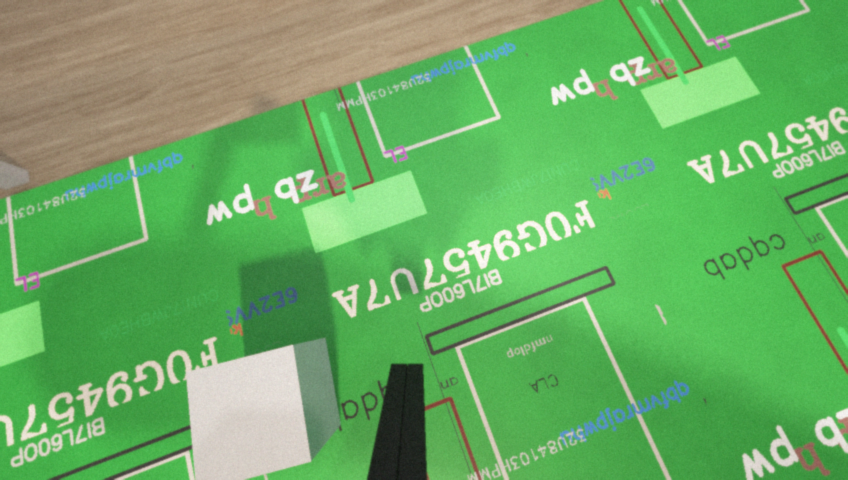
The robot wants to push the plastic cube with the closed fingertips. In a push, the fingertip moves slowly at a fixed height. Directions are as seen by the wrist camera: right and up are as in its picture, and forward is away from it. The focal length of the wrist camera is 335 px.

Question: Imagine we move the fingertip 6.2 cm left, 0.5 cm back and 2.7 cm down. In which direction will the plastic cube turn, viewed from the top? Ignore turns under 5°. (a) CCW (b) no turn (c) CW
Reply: c

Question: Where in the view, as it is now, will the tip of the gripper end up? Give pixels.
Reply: [264, 439]

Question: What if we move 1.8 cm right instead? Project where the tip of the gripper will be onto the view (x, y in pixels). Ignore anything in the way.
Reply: [447, 372]

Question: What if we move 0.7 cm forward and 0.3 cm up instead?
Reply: [407, 359]

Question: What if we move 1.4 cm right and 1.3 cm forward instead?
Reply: [437, 361]

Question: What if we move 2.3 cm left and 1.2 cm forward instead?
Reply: [360, 362]

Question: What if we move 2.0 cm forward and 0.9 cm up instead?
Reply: [409, 339]

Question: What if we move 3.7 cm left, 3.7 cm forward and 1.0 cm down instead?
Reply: [344, 363]
